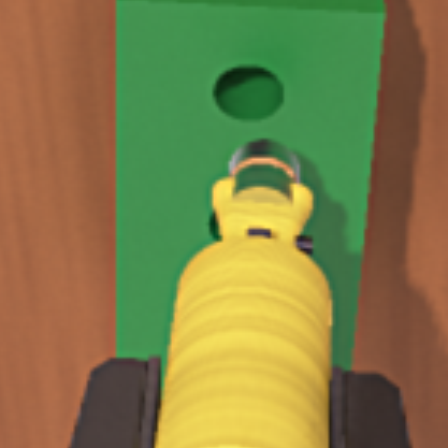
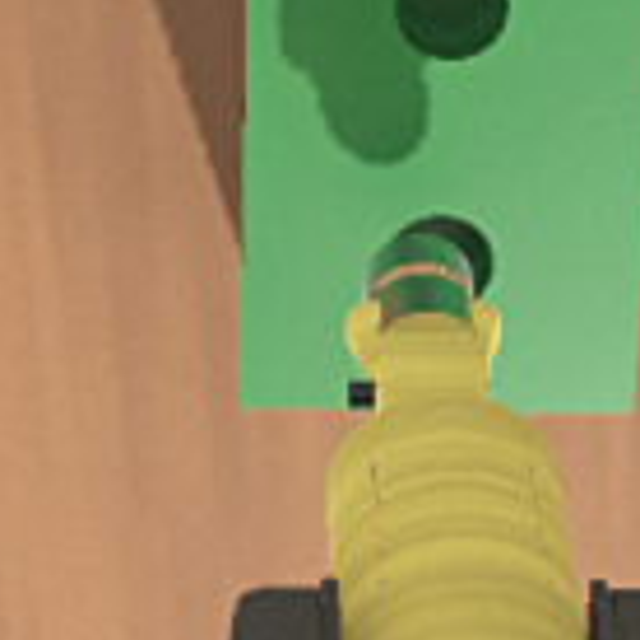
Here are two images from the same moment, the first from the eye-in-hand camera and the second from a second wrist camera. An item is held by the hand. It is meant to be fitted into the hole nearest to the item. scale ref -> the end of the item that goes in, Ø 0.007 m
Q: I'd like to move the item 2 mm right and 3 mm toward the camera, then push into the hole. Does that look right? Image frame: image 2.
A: No. That move goes the wrong way. Tilt the item's back end 9° toward the camera, pivoting on its tip. Shift the item 2 mm right and 3 mm away from the camera. Then push it straight in.
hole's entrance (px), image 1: (248, 93)
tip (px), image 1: (265, 165)
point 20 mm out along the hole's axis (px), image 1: (242, 233)
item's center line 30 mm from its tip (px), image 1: (248, 367)
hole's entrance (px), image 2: (439, 265)
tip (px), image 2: (416, 273)
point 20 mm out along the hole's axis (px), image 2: (456, 413)
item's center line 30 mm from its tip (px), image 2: (453, 585)
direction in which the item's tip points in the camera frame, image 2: [-0.02, -0.57, 0.82]
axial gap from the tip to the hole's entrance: 7 mm
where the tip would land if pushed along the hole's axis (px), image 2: (411, 223)
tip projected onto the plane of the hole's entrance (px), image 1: (266, 117)
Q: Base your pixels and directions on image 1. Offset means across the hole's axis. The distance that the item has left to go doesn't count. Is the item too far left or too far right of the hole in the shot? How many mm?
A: Right, 2 mm
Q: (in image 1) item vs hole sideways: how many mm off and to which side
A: 2 mm, right
